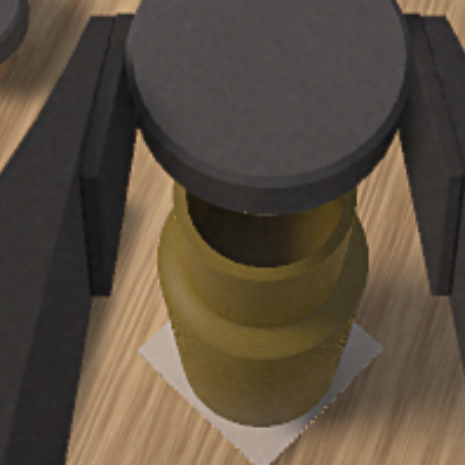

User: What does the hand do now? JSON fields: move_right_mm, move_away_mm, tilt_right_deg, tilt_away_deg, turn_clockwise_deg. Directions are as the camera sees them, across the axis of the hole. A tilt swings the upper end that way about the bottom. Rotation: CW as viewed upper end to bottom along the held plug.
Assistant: {"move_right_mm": -0.1, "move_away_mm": 0.0, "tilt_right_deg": 0, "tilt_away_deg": 0, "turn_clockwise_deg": 0}
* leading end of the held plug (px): (266, 147)
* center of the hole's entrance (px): (265, 192)
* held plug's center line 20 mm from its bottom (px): (268, 87)
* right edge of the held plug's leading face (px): (339, 149)
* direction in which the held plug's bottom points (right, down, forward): [0.00, 0.52, 0.86]
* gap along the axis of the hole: 18 mm
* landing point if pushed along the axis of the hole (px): (265, 192)
